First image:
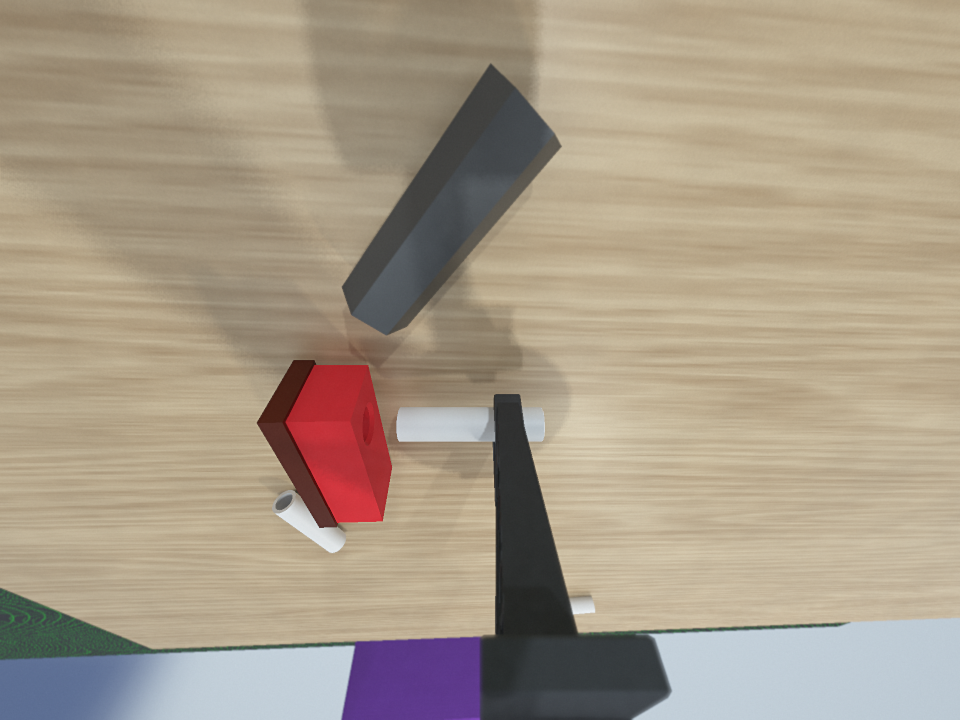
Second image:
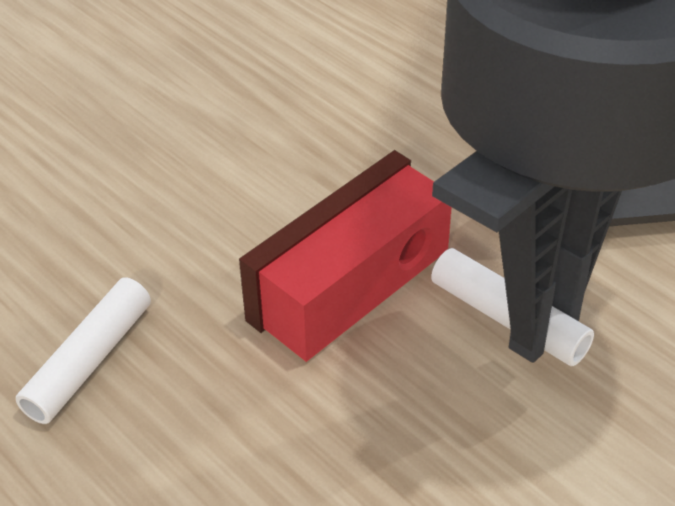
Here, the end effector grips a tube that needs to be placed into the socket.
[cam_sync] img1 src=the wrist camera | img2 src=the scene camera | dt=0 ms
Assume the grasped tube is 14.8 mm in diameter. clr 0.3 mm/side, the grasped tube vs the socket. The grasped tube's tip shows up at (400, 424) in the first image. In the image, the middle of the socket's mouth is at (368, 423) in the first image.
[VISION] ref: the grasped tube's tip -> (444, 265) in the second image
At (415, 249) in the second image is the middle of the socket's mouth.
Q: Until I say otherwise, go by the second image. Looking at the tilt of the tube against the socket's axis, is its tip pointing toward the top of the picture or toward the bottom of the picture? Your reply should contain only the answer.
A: Down
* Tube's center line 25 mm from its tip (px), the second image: (497, 297)
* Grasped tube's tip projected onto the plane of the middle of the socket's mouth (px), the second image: (416, 247)
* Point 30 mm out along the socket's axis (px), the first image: (437, 422)
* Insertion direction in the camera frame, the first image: [-1.00, 0.00, -0.05]
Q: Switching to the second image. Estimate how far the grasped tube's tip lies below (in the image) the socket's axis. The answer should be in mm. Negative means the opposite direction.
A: -0.8
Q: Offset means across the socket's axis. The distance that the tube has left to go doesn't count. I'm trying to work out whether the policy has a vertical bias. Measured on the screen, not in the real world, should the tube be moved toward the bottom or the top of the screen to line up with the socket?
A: Bottom
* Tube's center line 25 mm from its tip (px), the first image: (457, 424)
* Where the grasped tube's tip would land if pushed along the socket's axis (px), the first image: (368, 424)
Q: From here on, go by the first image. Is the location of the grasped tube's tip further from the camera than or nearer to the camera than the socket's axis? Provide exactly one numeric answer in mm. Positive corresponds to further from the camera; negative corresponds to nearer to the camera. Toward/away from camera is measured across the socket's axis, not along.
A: -0.8
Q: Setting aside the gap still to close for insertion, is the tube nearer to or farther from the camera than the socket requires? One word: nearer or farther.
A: nearer
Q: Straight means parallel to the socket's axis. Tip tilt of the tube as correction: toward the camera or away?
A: As correction, the tip should be tilted 3° toward the camera.
